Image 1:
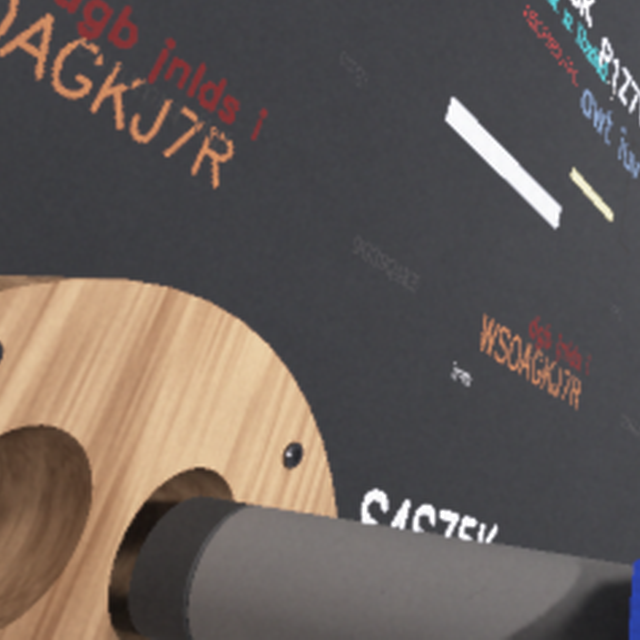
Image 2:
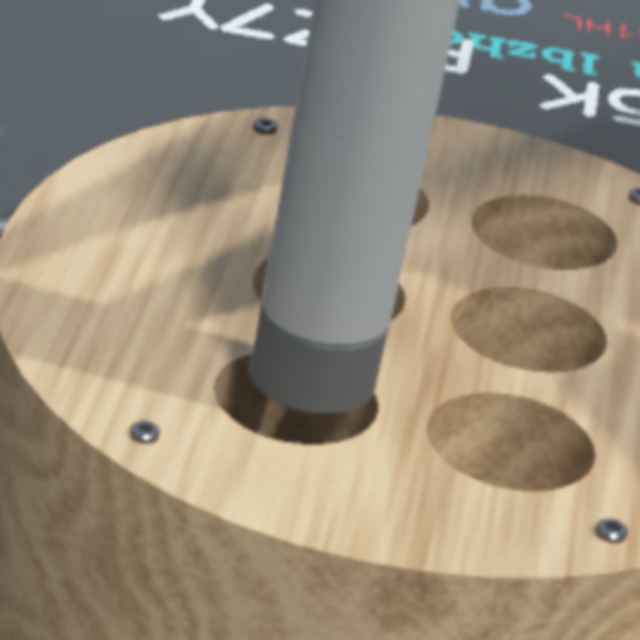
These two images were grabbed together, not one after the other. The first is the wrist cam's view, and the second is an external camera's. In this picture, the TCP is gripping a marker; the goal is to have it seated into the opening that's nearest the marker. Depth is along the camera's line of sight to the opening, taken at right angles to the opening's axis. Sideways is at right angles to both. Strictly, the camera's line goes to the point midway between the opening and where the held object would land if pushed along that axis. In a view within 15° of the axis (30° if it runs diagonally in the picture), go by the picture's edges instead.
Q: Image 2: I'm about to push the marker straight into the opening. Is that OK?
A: Yes. It's lined up and straight, so guide it straight in.
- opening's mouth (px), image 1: (177, 554)
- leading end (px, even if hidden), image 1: (177, 564)
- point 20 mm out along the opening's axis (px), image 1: (276, 574)
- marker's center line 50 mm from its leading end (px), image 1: (452, 621)
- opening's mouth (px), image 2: (296, 396)
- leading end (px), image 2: (311, 381)
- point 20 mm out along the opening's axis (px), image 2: (316, 280)
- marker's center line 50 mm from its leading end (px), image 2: (372, 71)
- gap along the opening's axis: 2.4 mm
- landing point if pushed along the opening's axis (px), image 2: (309, 394)
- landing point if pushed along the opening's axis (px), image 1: (166, 562)
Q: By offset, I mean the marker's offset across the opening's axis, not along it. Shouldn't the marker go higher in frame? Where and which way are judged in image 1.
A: Yes
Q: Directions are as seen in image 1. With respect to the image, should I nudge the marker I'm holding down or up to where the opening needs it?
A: up
